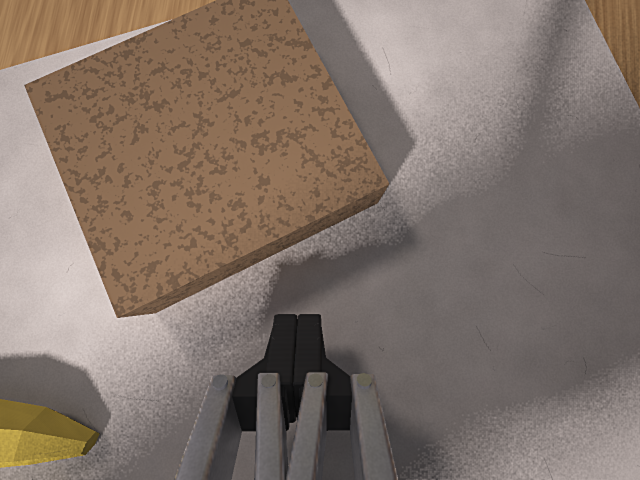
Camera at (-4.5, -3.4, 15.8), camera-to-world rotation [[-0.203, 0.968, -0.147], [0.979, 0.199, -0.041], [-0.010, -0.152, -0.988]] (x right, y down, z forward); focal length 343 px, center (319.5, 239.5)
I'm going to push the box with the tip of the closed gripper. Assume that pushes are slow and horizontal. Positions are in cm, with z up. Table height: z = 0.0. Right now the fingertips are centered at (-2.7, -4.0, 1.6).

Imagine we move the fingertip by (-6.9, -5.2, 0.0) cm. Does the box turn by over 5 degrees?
No.

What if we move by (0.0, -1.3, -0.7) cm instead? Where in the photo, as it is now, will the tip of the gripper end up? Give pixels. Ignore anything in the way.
(271, 325)

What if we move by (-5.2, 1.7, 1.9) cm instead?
(372, 206)

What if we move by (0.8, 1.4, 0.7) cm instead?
(329, 365)
